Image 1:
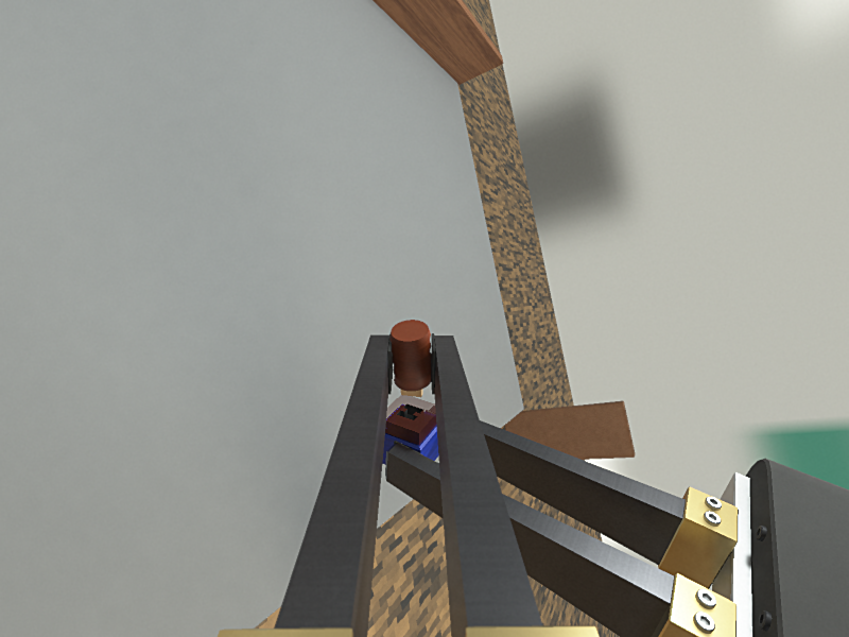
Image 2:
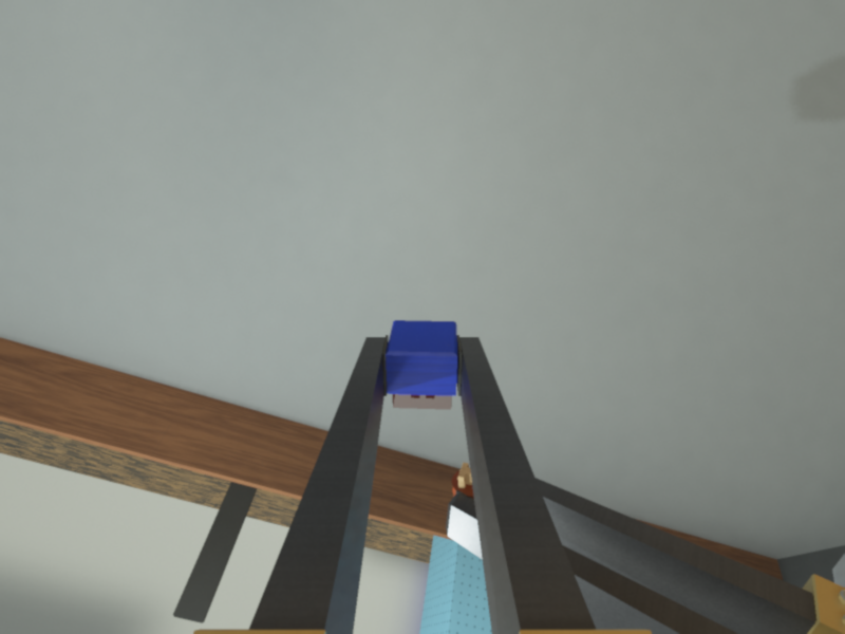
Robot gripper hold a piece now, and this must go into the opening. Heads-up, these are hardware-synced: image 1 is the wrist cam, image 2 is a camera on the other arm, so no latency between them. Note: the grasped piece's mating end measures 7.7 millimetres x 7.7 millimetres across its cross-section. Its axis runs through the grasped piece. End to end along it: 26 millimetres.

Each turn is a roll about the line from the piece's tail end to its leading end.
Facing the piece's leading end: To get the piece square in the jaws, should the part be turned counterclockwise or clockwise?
Clockwise

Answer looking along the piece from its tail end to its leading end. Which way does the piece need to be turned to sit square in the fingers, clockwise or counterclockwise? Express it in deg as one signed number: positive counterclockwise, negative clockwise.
14.5

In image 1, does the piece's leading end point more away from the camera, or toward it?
Away

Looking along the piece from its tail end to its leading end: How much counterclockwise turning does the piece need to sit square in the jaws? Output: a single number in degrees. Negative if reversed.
14.5
